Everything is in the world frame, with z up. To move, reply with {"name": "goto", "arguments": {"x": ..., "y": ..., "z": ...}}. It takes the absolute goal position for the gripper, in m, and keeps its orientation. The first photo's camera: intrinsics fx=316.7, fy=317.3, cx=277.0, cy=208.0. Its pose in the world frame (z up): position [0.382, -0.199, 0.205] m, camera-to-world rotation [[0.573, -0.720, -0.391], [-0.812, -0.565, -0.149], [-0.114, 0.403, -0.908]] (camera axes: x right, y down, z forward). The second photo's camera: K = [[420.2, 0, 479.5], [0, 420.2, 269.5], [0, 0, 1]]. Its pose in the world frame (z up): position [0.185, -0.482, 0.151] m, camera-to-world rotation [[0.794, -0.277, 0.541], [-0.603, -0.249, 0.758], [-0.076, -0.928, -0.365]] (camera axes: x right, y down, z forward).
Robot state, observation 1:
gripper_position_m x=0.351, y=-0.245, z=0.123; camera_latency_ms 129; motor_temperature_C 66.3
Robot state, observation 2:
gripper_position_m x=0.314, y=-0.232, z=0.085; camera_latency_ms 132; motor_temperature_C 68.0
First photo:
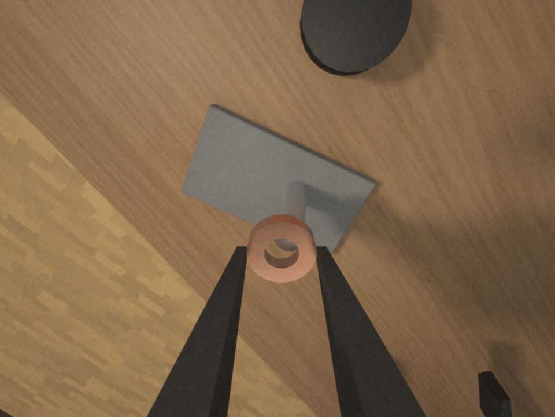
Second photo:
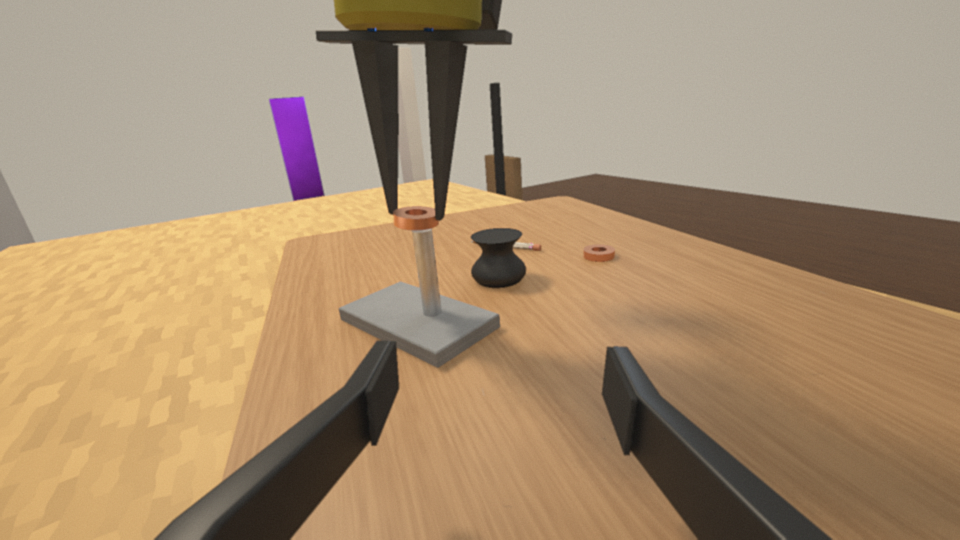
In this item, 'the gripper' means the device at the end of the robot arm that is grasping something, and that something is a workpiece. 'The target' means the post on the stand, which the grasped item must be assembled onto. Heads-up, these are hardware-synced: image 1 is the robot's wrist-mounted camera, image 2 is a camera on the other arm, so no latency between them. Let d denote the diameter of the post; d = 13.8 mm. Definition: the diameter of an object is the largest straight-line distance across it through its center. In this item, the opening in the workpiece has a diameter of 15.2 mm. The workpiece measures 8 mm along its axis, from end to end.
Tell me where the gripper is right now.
x=0.314, y=-0.232, z=0.085
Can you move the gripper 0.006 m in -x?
{"name": "goto", "arguments": {"x": 0.308, "y": -0.232, "z": 0.085}}
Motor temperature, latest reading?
68.0 C
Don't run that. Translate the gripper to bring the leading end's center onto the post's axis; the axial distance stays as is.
{"name": "goto", "arguments": {"x": 0.316, "y": -0.234, "z": 0.085}}
